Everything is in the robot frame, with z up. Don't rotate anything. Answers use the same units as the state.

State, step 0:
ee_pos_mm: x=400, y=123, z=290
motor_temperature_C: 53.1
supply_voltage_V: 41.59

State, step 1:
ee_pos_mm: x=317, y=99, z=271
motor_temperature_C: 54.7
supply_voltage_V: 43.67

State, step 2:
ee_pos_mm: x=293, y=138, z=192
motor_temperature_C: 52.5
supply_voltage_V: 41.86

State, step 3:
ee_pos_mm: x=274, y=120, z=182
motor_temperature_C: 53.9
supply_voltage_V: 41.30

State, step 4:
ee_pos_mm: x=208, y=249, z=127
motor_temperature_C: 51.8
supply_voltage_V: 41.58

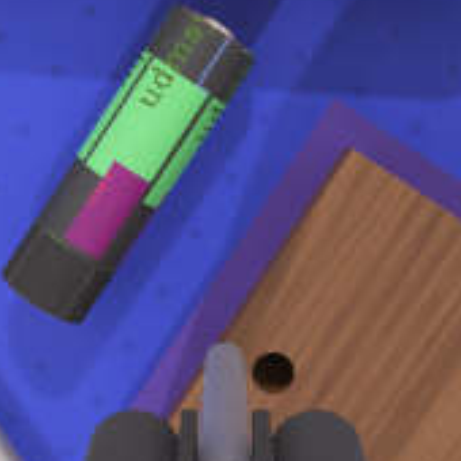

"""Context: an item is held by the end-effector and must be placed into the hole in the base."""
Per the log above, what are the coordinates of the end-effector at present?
x=208, y=249, z=127
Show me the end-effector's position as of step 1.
x=317, y=99, z=271
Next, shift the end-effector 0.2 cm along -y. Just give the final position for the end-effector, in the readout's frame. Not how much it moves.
x=208, y=247, z=127
